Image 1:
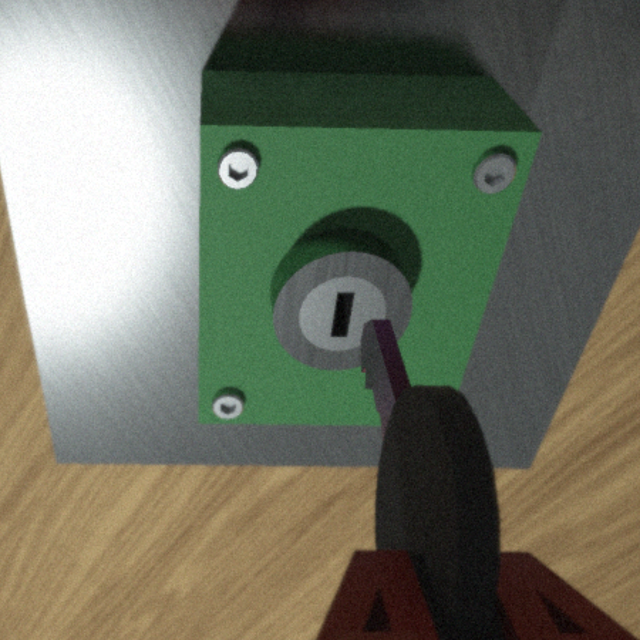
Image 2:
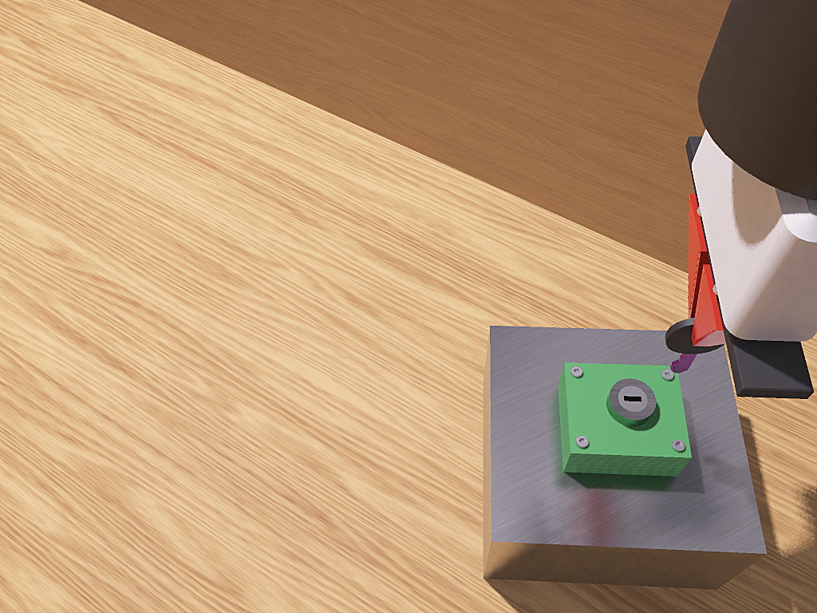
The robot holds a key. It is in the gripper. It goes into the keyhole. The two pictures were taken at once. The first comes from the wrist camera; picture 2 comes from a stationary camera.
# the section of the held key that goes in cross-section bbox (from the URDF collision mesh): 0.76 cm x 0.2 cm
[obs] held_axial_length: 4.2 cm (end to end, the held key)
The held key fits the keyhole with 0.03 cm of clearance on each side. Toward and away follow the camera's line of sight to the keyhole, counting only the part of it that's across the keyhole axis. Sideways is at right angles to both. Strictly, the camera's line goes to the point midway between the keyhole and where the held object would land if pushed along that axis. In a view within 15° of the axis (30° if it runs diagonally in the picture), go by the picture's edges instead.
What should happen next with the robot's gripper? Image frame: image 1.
Move the key 3 mm to the left and 14 mm away from the viewer. Then guide it straight in.
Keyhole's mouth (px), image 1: (342, 315)
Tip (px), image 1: (370, 332)
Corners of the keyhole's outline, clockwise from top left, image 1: (337, 292), (354, 292), (347, 337), (330, 336)
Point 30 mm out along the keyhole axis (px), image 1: (373, 446)
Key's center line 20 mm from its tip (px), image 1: (403, 448)
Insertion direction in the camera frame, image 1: [-0.01, -0.69, 0.72]
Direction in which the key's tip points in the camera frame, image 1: [-0.01, -0.69, 0.72]
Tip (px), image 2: (676, 371)
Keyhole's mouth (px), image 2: (632, 398)
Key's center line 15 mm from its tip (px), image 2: (686, 354)
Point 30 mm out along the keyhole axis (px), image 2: (647, 368)
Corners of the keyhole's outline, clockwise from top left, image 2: (623, 396), (641, 396), (641, 401), (624, 401)
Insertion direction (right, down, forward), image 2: [0.03, 0.54, 0.84]
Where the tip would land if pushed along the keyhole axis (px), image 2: (662, 396)
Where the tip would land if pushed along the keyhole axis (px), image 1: (342, 231)
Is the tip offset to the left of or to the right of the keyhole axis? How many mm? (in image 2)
Right, 11 mm
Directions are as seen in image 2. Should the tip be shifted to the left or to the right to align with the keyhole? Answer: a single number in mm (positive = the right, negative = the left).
-11
